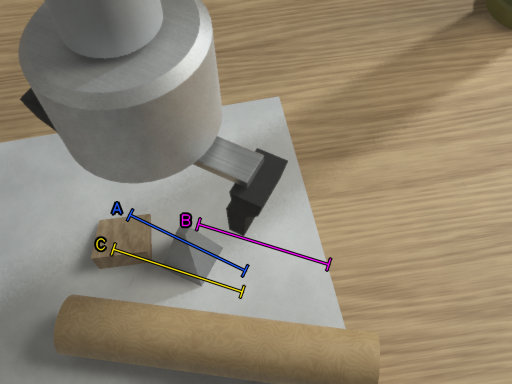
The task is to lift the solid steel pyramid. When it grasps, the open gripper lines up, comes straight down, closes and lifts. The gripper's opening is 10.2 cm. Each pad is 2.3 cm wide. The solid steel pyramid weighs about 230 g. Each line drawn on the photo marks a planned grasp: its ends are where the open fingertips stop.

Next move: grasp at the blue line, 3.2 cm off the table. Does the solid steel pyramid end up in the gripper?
Yes.
